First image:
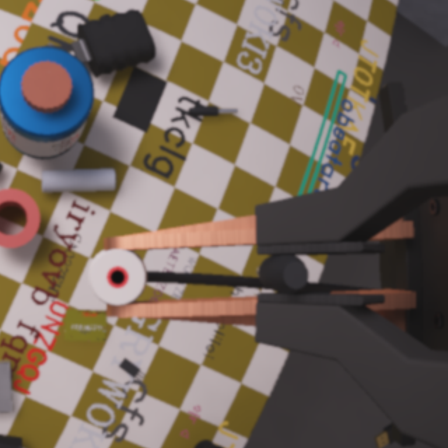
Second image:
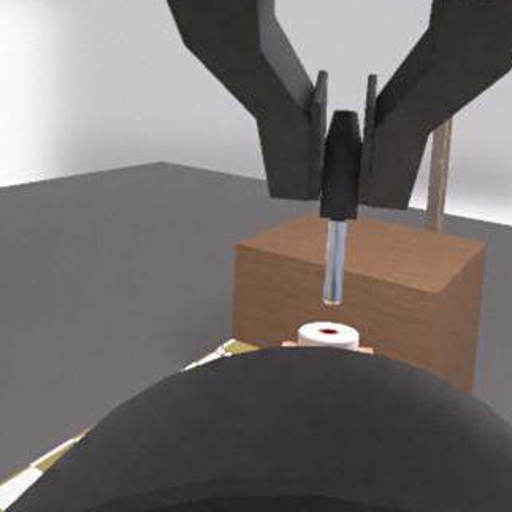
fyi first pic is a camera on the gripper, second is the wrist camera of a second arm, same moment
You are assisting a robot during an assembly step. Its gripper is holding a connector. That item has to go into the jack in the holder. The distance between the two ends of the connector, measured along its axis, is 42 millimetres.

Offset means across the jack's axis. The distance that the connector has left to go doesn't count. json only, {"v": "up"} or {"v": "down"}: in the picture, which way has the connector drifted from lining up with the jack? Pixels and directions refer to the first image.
{"v": "up"}
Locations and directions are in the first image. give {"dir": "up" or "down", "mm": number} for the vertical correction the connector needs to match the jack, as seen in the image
{"dir": "down", "mm": 2}
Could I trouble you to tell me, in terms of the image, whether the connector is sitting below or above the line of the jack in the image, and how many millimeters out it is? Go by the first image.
Above, 2 mm
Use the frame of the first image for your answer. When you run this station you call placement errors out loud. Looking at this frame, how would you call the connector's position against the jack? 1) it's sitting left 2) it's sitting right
2
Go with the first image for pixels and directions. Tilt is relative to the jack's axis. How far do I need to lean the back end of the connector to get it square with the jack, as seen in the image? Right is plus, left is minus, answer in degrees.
5°
